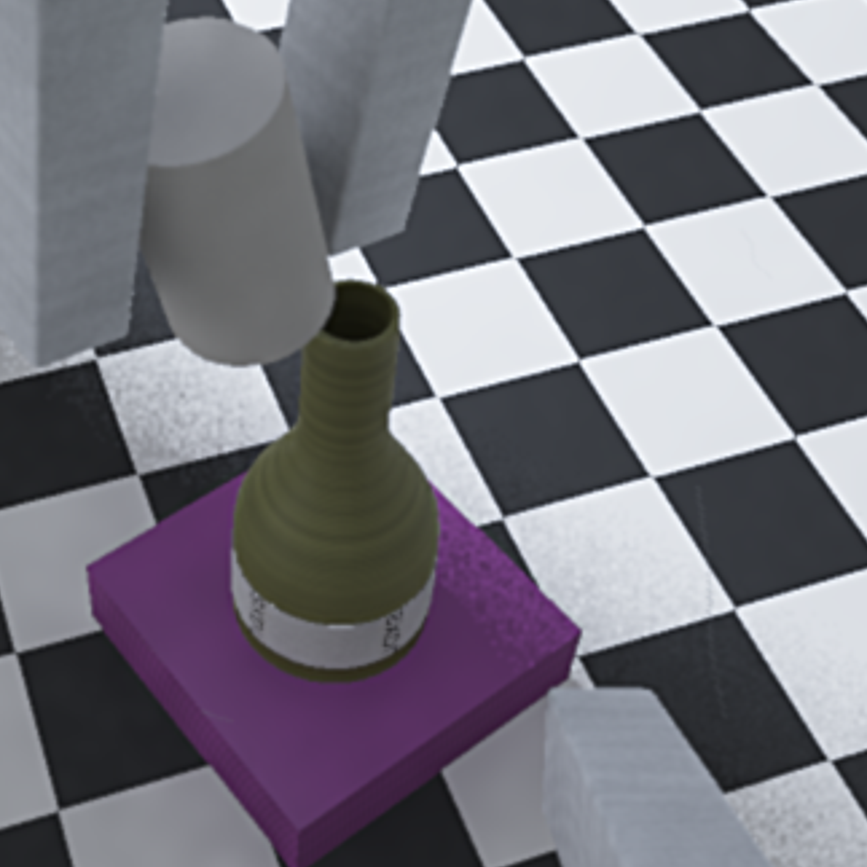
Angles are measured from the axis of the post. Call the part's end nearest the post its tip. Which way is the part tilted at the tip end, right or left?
Right

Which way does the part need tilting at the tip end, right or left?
Left

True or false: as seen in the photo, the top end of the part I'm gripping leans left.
True

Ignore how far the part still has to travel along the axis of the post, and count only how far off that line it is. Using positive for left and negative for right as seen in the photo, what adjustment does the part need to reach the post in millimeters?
-10.7 mm

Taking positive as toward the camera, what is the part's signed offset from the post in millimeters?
+8.9 mm

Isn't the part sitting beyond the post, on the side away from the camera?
No

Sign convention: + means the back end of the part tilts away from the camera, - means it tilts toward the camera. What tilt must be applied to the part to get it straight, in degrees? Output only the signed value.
+8

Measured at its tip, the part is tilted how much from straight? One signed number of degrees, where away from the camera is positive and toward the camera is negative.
+8°
